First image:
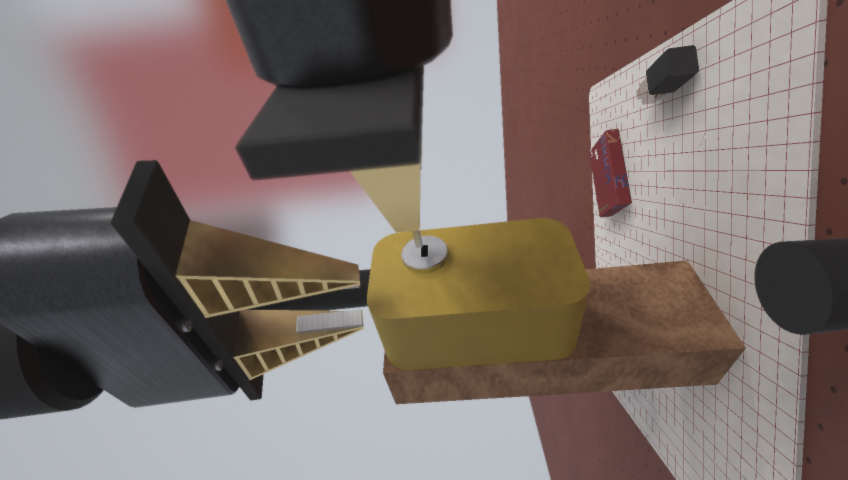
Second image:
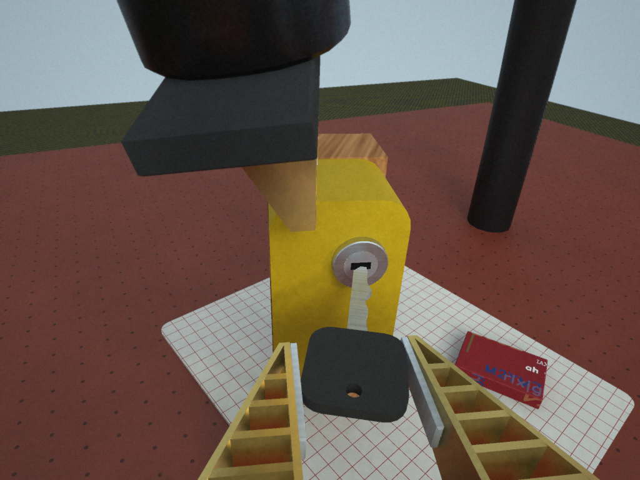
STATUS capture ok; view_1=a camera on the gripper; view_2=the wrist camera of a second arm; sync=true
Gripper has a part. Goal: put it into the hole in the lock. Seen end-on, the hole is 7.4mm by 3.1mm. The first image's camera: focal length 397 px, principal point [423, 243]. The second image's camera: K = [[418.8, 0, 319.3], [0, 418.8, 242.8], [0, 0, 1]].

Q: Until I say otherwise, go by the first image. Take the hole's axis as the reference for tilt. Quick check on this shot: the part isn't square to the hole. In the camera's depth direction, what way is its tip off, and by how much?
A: Away from the camera, 14.2°

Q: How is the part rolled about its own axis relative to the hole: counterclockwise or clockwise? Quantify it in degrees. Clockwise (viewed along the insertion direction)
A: 0.8° clockwise

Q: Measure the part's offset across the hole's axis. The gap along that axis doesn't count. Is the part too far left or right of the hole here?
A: left

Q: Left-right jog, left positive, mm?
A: -1.4 mm

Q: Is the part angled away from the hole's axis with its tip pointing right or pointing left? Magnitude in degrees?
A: 2.1° right
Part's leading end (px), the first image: [419, 244]
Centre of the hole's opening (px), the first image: [424, 251]
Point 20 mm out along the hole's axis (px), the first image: [417, 216]
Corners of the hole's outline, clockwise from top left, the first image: [420, 245], [427, 244], [427, 256], [420, 257]
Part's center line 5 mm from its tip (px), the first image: [418, 238]
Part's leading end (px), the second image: [363, 269]
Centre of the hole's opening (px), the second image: [360, 266]
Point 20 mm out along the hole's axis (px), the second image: [373, 301]
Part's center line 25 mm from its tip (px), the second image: [359, 316]
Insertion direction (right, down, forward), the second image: [-0.12, -0.52, 0.85]
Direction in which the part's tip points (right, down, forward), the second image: [0.13, -0.51, 0.85]
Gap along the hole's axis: 4.1 mm
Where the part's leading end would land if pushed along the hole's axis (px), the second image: [360, 262]
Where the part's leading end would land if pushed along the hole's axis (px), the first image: [421, 251]

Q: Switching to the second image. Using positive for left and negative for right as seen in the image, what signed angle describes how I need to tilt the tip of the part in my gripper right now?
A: 13.3°
